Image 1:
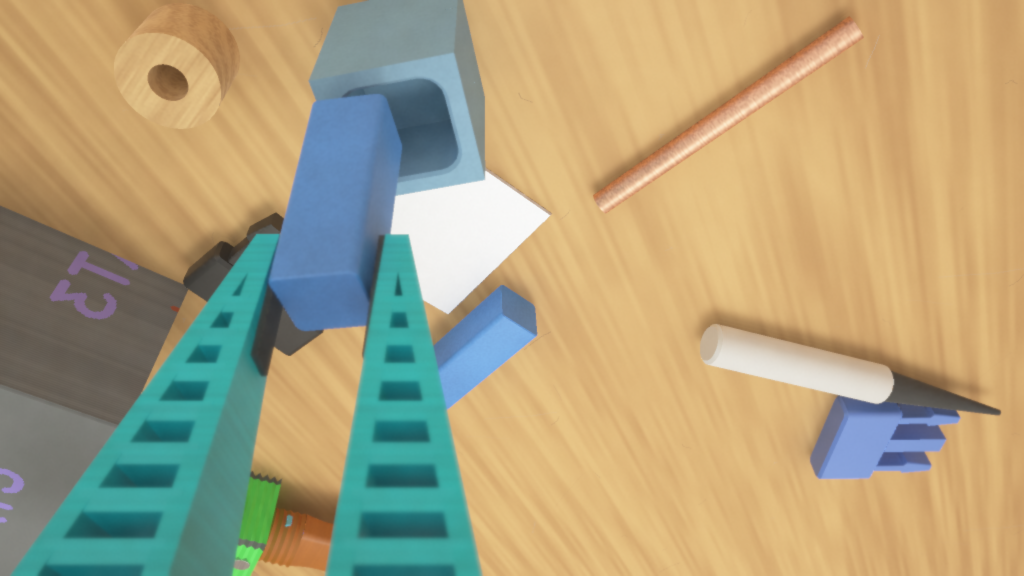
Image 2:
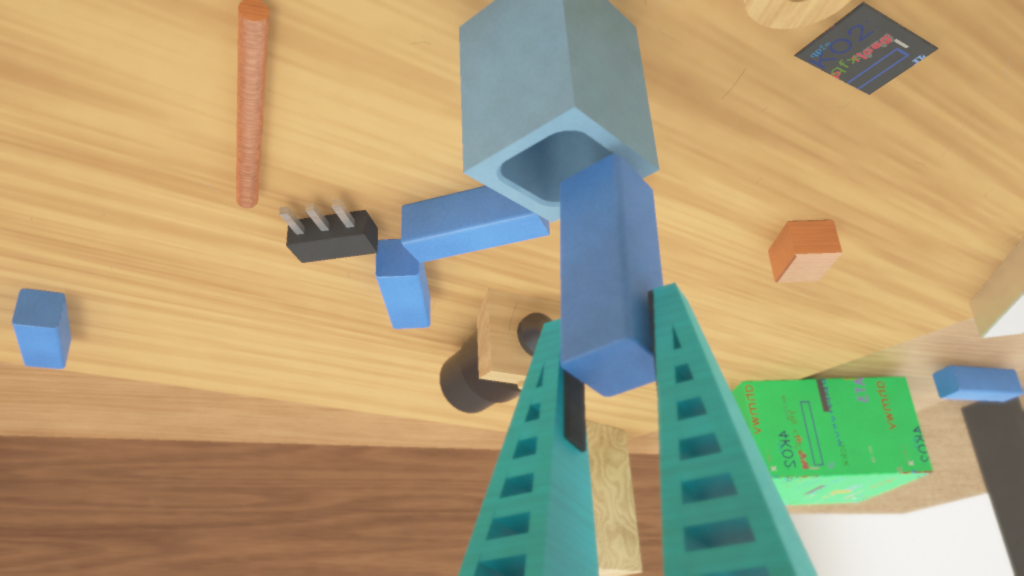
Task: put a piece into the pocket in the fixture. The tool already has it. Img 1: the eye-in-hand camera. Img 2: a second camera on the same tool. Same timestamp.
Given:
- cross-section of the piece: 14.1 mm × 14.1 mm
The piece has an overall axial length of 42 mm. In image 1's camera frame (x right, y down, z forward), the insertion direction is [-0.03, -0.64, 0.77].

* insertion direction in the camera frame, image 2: [-0.05, -0.90, 0.44]
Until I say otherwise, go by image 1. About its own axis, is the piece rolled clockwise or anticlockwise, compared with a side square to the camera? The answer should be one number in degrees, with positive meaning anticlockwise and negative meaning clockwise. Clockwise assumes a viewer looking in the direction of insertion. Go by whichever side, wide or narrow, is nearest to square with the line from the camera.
25
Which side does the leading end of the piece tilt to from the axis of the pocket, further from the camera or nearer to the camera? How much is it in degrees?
12 deg nearer
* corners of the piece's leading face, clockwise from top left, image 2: (556, 183), (616, 150), (656, 192), (597, 221)
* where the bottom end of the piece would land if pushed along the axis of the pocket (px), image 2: (604, 168)
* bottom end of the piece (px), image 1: (358, 126)
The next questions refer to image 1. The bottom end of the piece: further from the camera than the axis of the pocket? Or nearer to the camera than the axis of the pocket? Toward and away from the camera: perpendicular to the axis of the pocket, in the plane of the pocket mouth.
nearer
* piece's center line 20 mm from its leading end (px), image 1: (344, 202)
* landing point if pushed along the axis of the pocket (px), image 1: (361, 114)
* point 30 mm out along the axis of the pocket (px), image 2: (575, 307)
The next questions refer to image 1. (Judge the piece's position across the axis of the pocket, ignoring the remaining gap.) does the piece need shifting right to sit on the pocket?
yes
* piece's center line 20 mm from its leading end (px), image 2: (611, 266)
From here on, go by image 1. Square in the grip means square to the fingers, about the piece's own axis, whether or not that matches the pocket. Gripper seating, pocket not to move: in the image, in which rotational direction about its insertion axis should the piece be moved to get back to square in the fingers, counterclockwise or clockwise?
Clockwise
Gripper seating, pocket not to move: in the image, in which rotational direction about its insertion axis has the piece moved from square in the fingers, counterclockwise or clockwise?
Counterclockwise
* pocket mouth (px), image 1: (401, 133)
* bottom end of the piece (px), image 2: (606, 187)
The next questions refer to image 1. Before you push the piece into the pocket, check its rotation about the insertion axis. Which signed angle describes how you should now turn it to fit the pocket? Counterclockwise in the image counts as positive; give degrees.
+2°
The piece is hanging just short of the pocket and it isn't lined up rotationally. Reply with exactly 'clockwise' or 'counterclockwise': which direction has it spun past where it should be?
clockwise
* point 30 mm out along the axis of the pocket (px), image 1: (386, 220)
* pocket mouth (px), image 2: (562, 171)
